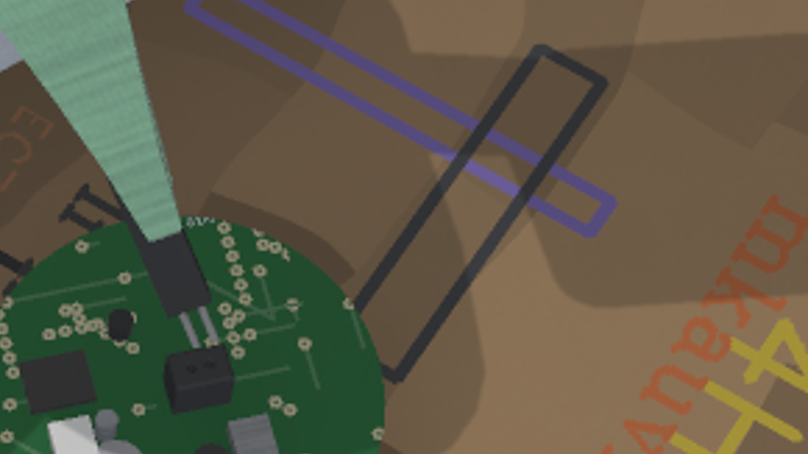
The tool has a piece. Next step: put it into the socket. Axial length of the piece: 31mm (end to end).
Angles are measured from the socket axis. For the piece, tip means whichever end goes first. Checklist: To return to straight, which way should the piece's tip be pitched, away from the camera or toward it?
The tip should be pitched 21° away from the camera.
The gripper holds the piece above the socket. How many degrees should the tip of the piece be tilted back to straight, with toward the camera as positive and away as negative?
-21°
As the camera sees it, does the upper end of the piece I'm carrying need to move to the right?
Yes
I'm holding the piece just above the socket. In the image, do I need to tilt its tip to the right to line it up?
No
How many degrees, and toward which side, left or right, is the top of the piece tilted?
26 degrees, left
